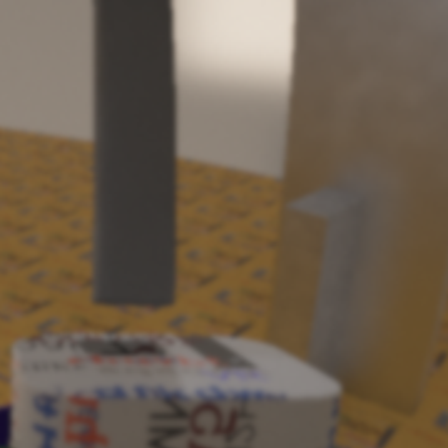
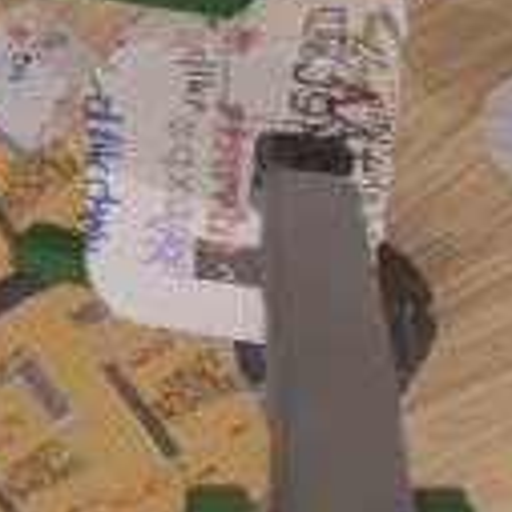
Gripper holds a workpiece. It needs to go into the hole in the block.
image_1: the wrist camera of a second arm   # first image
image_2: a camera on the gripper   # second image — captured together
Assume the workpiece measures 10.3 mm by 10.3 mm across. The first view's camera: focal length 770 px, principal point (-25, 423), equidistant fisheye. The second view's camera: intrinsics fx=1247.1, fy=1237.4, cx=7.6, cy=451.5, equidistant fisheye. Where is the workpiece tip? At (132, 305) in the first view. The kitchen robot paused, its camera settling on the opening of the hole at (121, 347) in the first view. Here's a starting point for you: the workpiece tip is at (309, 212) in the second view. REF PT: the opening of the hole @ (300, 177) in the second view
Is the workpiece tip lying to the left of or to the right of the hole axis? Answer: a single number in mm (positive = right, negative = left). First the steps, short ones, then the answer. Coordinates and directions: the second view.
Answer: Tip at (309, 212), hole at (300, 177)
Gap along the axis ≈ 5.4 mm
Pushed straight in, it lands at (314, 192)
Its miss has a component of 17.1 px right
Scale that way ≈ 8.74 px/mm
Offset = 17.1 / 8.74 = 2.0 mm
So: 2.0

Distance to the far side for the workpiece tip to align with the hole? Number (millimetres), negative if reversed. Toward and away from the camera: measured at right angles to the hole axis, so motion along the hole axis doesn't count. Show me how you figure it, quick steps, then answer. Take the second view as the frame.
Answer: The second view: tip at (309, 212), hole at (300, 177)
The first view: tip at (132, 305), hole at (121, 347)
Let g be the gap along the axis, d the offset away from the second view's camera, and s the offset to the right in the second view
s ≈ 2.0 mm
In the second view it looks 3.5 mm out along the axis: 0.43 g + 0.9 d - 0.01 s = 3.5
In the first view it looks 5.7 mm out along the axis: 0.98 g + 0.01 d + 0.19 s = 5.7
Solving: g = 5.4 mm, d = 1.3 mm
So: -1.3

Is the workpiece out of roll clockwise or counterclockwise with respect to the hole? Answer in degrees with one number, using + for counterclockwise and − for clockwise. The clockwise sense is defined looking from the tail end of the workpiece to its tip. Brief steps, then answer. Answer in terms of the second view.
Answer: Across its tip, its midline runs from (267, 208) to (350, 216)
Matched to the hole, that would run from (267, 209) to (350, 215)
So it's rolled about 1° clockwise
So: -1

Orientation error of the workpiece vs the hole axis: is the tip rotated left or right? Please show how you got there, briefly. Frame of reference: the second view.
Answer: Tip at (309, 212)
30 mm back along its center line: (326, 367)
If it were straight, that would be at (272, 355)
The difference has a component of 55.0 px right
At about 10.96 px/mm, that's 55.0 / 10.96 = 5.0 mm
Its tail end leans asin(5.0 / 30) = 10° that way, so its tip points left
So: left
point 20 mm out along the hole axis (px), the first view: (126, 196)
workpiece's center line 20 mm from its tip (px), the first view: (134, 159)
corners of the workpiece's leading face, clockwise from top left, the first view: (93, 305), (103, 303), (173, 306), (158, 307)
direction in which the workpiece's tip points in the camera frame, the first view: [-0.02, 0.99, 0.13]
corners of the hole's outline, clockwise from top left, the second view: (254, 126), (353, 140), (343, 227), (248, 214)
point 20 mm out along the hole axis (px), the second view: (277, 258)
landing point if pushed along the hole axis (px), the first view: (130, 344)
